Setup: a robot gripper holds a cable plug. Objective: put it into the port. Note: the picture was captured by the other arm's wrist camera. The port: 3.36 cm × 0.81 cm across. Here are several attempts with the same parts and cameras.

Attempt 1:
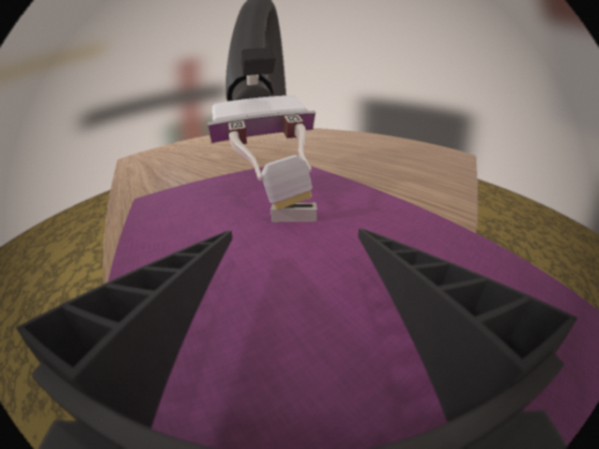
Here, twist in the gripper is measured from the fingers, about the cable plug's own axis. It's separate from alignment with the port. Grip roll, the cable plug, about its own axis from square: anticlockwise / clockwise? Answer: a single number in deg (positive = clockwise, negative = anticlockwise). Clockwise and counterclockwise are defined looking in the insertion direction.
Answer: 1
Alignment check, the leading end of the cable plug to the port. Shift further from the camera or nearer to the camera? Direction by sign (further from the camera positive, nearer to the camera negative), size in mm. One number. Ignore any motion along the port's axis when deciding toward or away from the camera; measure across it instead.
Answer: 2.5

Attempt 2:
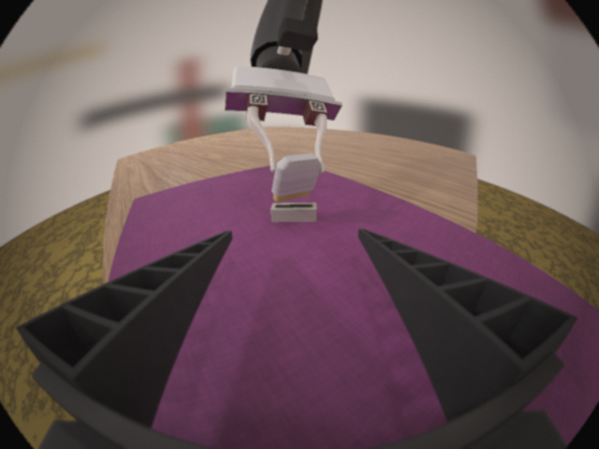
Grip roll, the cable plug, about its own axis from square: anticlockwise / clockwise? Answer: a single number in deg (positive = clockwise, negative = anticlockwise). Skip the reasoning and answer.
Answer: -17
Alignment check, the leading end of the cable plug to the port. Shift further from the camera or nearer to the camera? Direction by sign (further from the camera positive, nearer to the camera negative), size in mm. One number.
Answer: 2.9

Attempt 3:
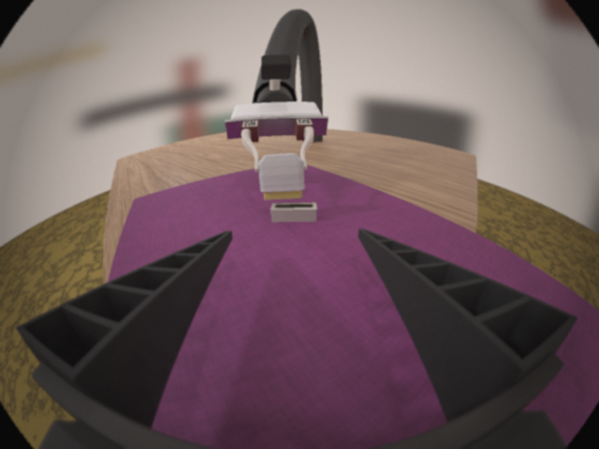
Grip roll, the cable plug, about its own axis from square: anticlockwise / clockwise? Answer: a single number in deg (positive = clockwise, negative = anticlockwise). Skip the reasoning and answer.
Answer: 9
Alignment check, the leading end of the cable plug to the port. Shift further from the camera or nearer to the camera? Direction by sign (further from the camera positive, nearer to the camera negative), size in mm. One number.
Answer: -3.8

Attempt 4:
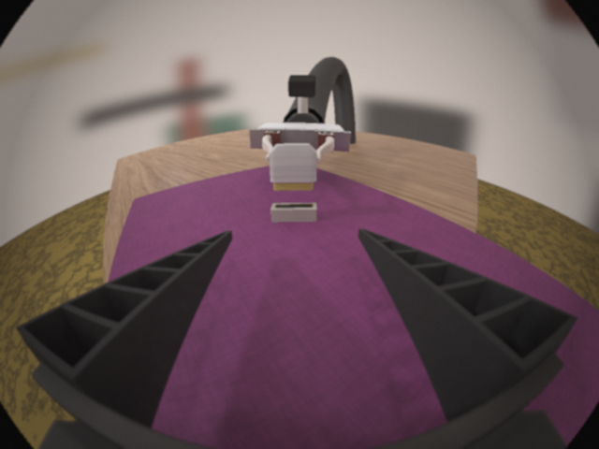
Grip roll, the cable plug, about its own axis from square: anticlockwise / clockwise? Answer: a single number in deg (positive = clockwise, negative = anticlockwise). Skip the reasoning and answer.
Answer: -3
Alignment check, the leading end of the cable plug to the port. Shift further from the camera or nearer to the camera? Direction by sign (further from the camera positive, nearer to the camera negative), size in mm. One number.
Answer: 0.0

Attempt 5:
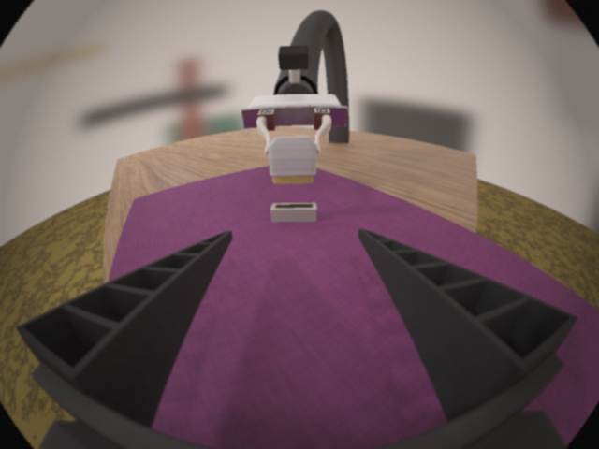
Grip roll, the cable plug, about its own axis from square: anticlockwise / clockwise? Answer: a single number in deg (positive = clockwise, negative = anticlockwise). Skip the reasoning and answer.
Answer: 0
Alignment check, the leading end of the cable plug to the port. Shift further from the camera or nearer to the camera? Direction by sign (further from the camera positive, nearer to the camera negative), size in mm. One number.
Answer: 0.0

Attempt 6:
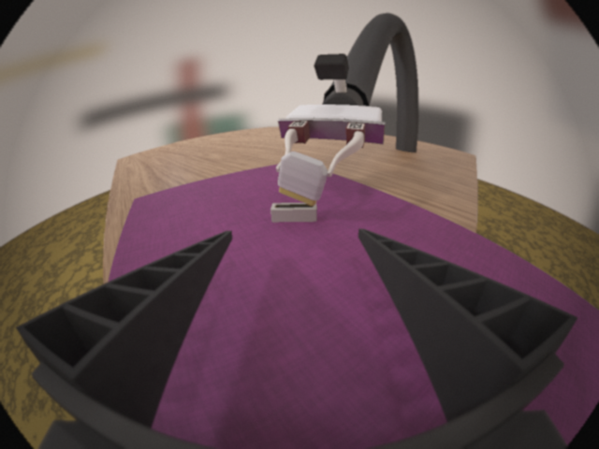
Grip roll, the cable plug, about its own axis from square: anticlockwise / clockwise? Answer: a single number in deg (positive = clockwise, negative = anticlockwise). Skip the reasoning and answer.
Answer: 2
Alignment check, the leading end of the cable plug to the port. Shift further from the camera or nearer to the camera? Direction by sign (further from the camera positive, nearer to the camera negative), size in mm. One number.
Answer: 1.0

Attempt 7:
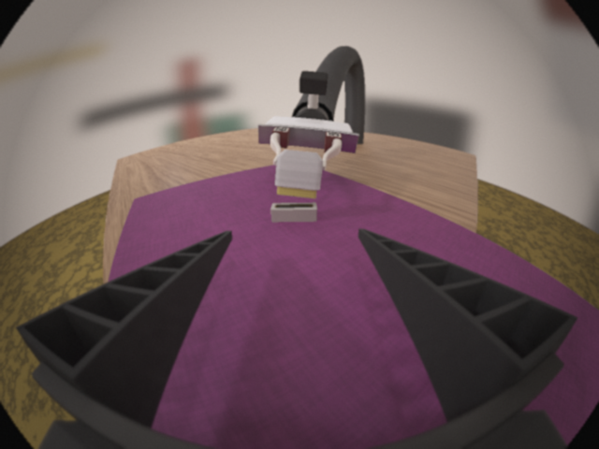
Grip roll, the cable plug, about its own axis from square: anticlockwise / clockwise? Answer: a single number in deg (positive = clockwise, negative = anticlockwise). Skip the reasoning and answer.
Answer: 0
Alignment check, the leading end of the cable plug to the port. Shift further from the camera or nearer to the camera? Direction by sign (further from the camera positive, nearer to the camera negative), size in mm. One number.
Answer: 0.5

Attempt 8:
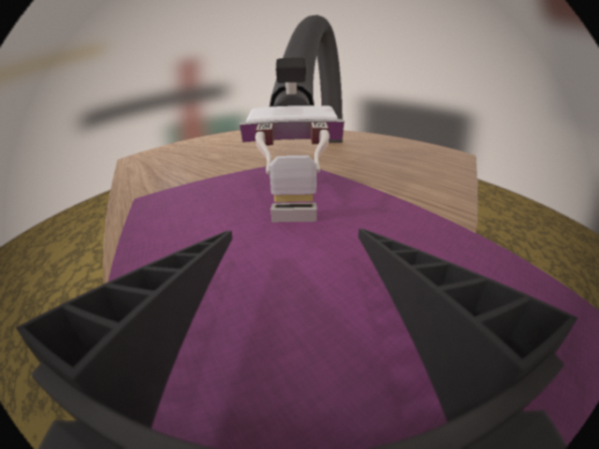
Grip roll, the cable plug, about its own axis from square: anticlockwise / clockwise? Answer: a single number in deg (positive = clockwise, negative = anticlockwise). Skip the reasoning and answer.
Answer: 2
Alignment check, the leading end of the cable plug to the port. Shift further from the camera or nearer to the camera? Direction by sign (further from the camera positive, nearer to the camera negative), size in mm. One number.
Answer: 0.0
